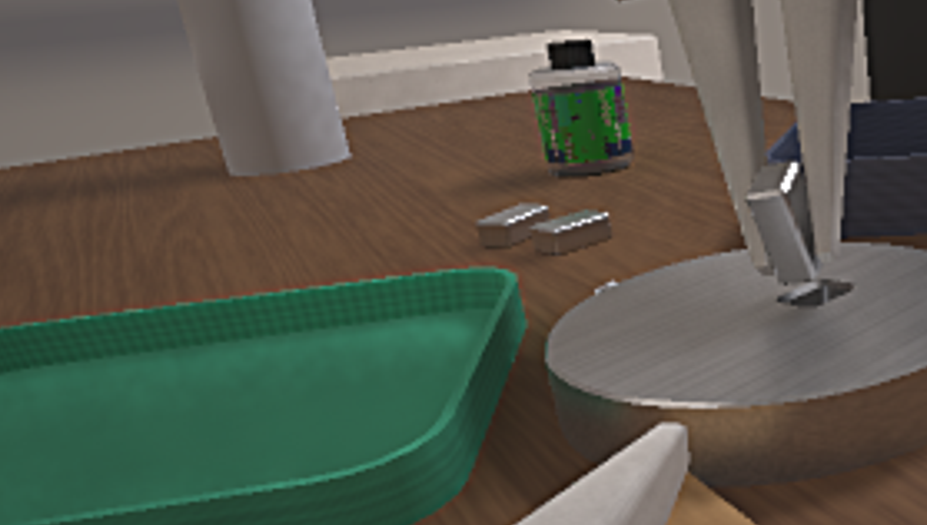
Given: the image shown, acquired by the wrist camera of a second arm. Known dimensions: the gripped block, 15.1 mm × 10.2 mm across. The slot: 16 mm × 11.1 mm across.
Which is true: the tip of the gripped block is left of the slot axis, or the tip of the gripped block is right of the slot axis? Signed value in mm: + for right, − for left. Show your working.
Lower end at [804, 267], slot at [816, 293]
Gap along the axis ≈ 6.2 mm
Pushed straight in, it lands at [807, 291]
Its miss has a component of 9.2 px left
Scale that way ≈ 4.06 px/mm
Offset = 9.2 / 4.06 = 2.3 mm
=> -2.3

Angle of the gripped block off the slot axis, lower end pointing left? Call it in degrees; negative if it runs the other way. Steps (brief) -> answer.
Lower end at [804, 267]
20 mm back along its center line: [778, 197]
If it were straight, that would be at [796, 187]
The difference has a component of 18.2 px left
At about 4.25 px/mm, that's 18.2 / 4.25 = 4.3 mm
Its top leans asin(4.3 / 20) = 12° that way, so its lower end points right
=> -12

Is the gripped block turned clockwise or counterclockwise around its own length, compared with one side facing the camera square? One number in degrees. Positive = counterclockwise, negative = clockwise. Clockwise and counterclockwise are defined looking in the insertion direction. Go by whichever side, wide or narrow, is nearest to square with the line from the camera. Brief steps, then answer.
Across its lower end, its midline runs from [788, 269] to [820, 265]
Square to the camera, that would run from [788, 273] to [821, 261]
So it's rolled about 24° clockwise
=> -24

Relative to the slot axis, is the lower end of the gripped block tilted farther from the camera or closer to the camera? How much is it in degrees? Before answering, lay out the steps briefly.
If it were straight, the gripped block would be seen about 73° from end-on
It's seen about 60° from end-on
Its top leans 73 - 60 = 13° closer to the camera, so its lower end points farther from the camera
=> Farther, 13 degrees

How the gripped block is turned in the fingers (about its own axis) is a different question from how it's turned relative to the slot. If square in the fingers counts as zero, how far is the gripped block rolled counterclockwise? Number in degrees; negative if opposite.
-8

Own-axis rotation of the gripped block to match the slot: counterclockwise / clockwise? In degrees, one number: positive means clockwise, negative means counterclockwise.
27

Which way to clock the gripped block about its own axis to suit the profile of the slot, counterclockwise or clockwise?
Clockwise

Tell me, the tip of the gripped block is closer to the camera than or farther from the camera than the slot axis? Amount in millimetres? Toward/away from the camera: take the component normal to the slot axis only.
Hard to tell from this view: probably between 4.0 mm closer and 7.0 mm farther. A closer look or another angle would help.
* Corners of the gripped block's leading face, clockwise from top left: [795, 254], [826, 250], [815, 281], [782, 285]
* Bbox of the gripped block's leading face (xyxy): [782, 250, 826, 285]
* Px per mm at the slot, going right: 4.1
